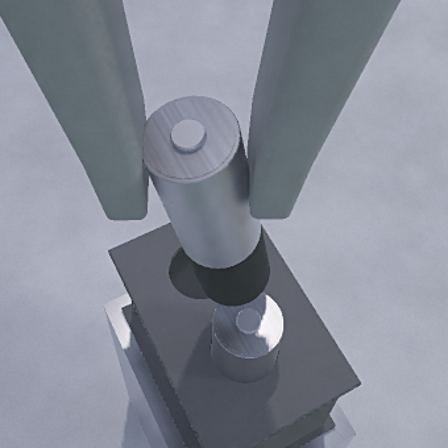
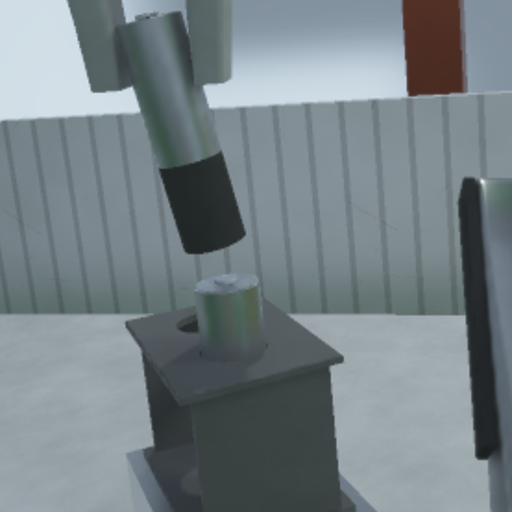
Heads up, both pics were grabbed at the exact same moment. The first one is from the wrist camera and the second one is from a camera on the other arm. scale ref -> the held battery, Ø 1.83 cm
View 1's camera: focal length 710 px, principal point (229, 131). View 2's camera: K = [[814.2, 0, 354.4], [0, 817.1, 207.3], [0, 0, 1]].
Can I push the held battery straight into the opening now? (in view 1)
Not yet. Swing the held battery's top 9 deg to the right and 4 deg away from the viewer, pivoting on its tip. Shift the held battery 9 mm to the left and 14 mm away from the viewer. Then slide it straight in.
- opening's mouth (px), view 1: (200, 269)
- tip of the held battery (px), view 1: (234, 271)
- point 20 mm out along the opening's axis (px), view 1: (200, 237)
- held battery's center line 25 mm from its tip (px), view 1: (220, 230)
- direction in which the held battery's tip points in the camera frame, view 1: [0.13, 0.53, 0.84]
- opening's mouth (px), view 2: (206, 322)
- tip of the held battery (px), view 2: (215, 242)
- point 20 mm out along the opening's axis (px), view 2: (199, 260)
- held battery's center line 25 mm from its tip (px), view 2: (190, 160)
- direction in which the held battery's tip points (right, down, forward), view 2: [0.24, 0.94, 0.27]
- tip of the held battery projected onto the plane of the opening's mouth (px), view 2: (226, 337)
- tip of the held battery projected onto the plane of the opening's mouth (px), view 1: (230, 314)
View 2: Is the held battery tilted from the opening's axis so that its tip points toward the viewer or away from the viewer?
away
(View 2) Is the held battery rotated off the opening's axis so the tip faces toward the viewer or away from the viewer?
away
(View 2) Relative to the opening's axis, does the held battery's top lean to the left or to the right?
left
